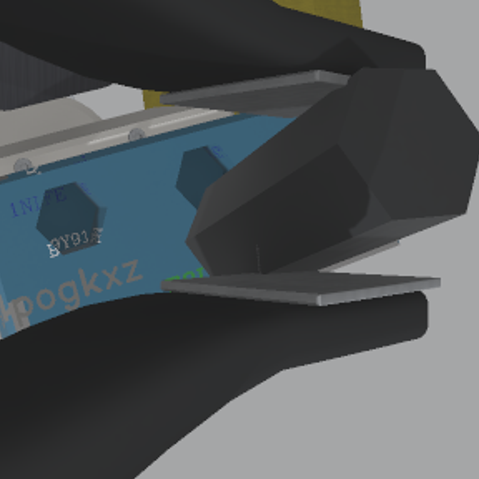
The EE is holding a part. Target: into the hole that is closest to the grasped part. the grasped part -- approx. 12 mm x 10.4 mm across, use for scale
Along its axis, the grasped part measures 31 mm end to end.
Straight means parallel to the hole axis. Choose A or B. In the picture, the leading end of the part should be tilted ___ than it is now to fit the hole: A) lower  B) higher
B
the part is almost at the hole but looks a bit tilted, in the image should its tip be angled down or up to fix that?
its tip should be angled up.
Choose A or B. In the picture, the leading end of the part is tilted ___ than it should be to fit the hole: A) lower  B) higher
A
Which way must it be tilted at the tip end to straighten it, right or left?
left
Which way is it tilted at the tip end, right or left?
right
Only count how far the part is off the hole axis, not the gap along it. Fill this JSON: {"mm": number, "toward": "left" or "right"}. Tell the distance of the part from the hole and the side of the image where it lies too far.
{"mm": 1, "toward": "left"}
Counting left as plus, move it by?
-1 mm
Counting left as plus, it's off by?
1 mm
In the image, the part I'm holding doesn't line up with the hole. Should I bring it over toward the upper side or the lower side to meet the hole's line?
upper
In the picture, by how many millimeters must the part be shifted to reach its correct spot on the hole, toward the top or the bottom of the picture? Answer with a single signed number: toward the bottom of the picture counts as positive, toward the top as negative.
-2 mm
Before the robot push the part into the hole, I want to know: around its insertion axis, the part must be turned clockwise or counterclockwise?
Counterclockwise
